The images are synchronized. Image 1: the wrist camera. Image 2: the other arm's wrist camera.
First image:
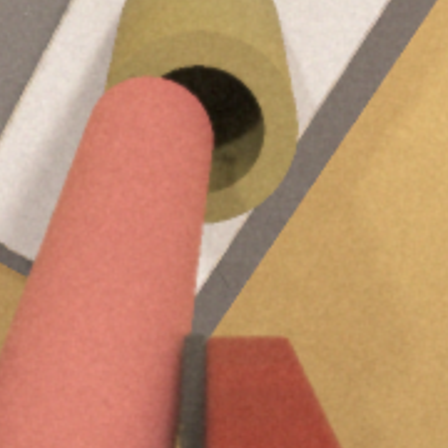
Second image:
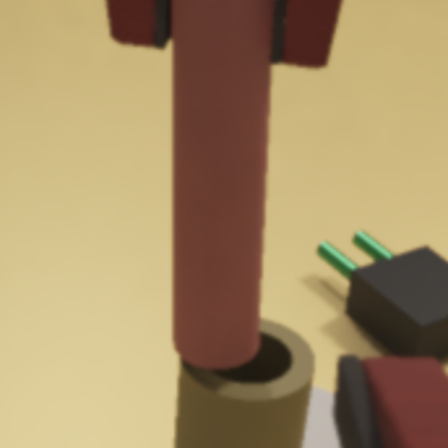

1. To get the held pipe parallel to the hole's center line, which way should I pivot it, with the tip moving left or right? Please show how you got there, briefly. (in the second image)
Tip at [215, 342]
50 mm back along its center line: [222, 39]
If it were straight, that would be at [240, 41]
The difference has a component of 17.9 px left
At about 7.59 px/mm, that's 17.9 / 7.59 = 2.4 mm
Its tail end leans asin(2.4 / 50) = 3° that way, so its tip points right
Answer: Left
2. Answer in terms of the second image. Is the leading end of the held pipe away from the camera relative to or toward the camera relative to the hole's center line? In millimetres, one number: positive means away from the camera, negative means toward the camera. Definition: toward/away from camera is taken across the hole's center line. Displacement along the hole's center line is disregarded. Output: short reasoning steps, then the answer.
The second image: tip at [215, 342], hole at [247, 355]
The first image: tip at [149, 139], hole at [198, 131]
Let g be the gap along the axis, d the offset away from the second image's camera, and s the offset to the right in the second image
s ≈ -5.1 mm
In the second image it looks 1.5 mm out along the axis: 0.79 g + 0.61 d + 0.01 s = 1.5
In the first image it looks 0.9 mm out along the axis: 0.34 g - 0.93 d - 0.11 s = 0.9
Solving: g = 1.8 mm, d = 0.3 mm
Answer: +0.3
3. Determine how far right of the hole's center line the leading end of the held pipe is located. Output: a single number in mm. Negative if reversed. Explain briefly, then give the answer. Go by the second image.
Tip at [215, 342], hole at [247, 355]
Gap along the axis ≈ 1.8 mm
Pushed straight in, it lands at [215, 351]
Its miss has a component of 33.0 px left
Scale that way ≈ 6.43 px/mm
Offset = 33.0 / 6.43 = 5.1 mm
Answer: -5.1
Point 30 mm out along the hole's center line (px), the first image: [196, 253]
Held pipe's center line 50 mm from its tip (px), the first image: [89, 386]
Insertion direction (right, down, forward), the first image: [0.00, -0.53, 0.85]
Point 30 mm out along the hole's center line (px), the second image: [265, 187]
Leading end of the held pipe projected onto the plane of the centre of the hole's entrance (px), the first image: [150, 133]
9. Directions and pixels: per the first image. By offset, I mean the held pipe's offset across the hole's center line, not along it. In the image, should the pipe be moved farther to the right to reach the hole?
Yes
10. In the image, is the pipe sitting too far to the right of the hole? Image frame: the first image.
No
